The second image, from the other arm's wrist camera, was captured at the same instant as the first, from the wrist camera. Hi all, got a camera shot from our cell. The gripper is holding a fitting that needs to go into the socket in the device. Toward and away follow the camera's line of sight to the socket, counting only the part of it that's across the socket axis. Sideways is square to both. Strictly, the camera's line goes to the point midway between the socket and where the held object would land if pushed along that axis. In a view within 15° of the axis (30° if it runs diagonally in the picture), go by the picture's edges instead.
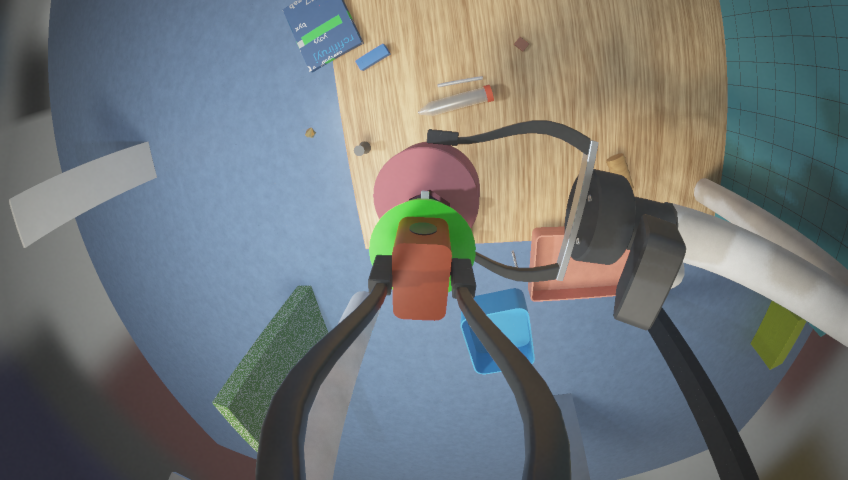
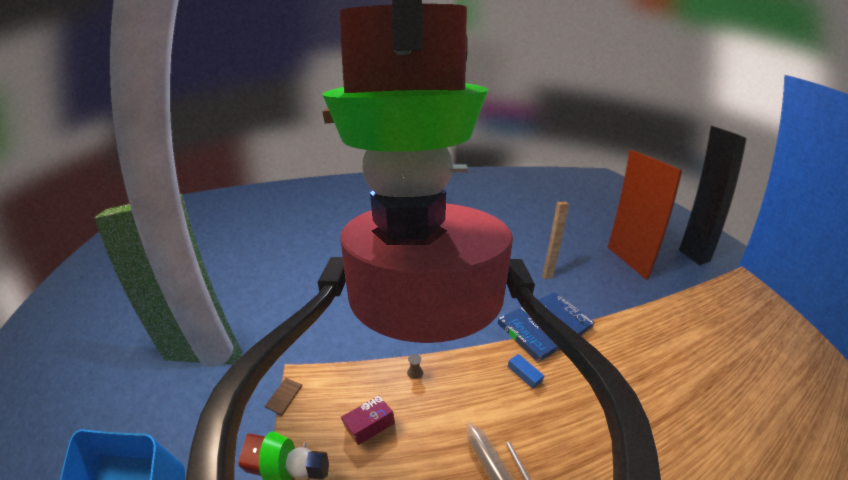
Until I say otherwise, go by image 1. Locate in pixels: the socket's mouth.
[428, 212]
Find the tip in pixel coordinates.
[424, 213]
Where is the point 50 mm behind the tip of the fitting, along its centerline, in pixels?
[422, 248]
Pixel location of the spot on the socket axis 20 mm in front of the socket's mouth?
[423, 223]
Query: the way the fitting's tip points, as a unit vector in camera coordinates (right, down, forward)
[0.02, -0.44, 0.90]
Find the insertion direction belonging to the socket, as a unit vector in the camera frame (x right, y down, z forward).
[0.18, -0.41, 0.89]
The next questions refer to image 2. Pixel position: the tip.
[409, 222]
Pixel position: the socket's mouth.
[409, 230]
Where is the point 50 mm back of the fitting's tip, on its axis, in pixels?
[405, 103]
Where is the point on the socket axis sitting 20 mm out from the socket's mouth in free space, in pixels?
[408, 184]
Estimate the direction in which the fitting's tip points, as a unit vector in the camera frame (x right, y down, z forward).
[0.00, 0.83, 0.55]
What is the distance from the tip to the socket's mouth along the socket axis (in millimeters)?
3 mm
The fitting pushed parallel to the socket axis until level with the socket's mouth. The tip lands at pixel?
[409, 228]
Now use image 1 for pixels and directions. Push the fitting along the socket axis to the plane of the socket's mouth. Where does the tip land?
[425, 211]
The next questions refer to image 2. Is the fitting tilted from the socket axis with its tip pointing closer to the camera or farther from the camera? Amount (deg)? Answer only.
Farther, 10°
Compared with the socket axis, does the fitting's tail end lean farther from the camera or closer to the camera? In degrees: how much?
Closer, 10°
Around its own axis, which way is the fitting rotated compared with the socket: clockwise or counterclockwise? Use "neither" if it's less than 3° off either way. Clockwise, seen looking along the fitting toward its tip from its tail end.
neither
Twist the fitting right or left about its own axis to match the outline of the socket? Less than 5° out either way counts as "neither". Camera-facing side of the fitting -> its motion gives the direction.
neither
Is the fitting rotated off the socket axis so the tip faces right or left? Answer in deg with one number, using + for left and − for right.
-1
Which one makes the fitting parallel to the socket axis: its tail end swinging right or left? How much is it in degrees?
Right, 1°
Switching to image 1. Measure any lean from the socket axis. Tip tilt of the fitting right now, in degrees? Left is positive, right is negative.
+9°
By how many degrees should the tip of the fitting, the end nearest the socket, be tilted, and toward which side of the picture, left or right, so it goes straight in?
9° to the right
